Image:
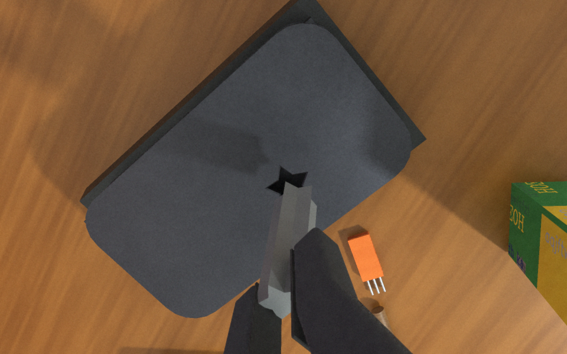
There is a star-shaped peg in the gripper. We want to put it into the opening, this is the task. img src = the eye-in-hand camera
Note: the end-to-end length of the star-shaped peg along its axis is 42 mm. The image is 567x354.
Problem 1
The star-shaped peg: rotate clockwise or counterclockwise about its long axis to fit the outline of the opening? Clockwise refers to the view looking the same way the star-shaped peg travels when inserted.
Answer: Clockwise
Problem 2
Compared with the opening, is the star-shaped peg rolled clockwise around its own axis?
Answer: No
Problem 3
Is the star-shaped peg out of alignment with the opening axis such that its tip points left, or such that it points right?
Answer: Right
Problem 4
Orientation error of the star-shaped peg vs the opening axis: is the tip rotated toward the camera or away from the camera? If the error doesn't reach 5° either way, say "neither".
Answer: Toward
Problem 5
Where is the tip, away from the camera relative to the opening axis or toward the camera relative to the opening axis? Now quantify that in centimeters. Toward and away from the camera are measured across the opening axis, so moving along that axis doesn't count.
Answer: Toward, 0.27 cm
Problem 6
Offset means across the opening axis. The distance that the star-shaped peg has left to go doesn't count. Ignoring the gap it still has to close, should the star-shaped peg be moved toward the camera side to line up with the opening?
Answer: No
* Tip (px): (296, 197)
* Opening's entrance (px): (289, 186)
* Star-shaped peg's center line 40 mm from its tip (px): (283, 296)
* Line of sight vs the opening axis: 21°
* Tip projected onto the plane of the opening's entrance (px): (296, 179)
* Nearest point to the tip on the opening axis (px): (288, 205)
